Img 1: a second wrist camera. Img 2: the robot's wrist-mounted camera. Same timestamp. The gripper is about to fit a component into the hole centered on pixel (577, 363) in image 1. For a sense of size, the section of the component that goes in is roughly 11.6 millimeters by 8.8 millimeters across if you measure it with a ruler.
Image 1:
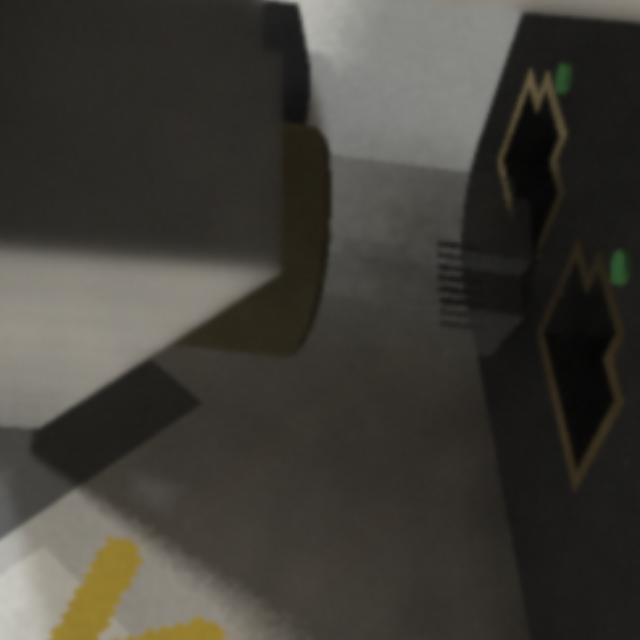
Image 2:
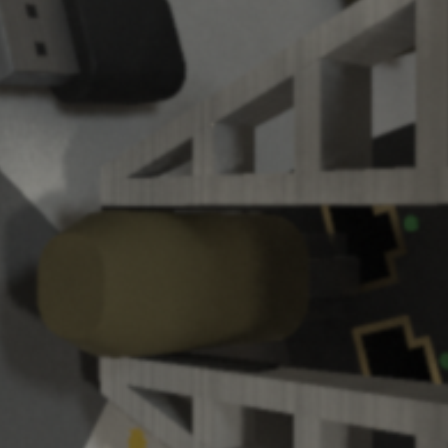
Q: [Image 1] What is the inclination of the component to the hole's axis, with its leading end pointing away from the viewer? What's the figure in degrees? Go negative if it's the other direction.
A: 2

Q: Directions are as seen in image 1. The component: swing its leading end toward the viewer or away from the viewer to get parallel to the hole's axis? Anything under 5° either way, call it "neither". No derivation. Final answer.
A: neither

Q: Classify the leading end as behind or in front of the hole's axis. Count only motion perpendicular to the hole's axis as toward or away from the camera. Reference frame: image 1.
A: behind

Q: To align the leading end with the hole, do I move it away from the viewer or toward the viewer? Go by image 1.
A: toward

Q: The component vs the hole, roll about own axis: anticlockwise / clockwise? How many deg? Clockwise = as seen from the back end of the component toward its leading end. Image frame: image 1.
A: clockwise, 16°

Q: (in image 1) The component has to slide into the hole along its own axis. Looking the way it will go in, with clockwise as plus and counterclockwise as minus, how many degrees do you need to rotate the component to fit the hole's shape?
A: -16°
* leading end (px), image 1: (505, 267)
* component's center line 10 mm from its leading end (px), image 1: (374, 252)
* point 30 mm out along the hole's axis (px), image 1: (105, 329)
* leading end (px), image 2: (325, 274)
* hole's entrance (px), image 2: (392, 373)
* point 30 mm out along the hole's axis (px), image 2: (251, 397)
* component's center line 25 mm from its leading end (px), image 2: (217, 279)
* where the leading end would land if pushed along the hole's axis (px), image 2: (327, 274)
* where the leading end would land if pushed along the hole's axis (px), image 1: (511, 268)
